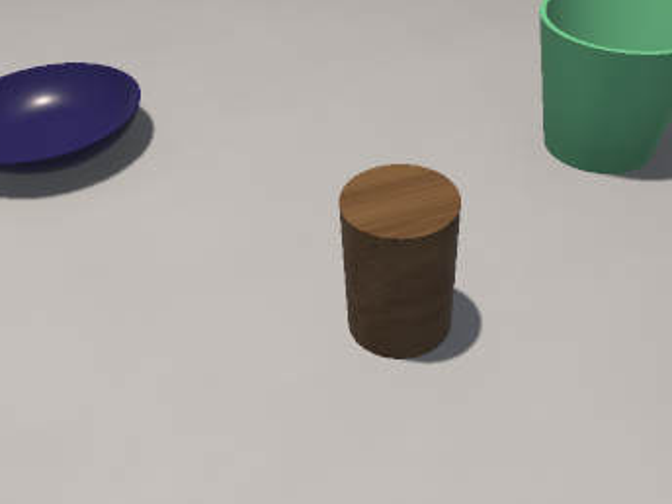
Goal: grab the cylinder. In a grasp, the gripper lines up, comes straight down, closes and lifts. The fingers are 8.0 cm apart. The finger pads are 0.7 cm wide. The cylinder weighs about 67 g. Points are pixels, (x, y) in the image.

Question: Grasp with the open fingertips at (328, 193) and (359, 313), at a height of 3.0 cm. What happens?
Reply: It slips out as the fingers close.
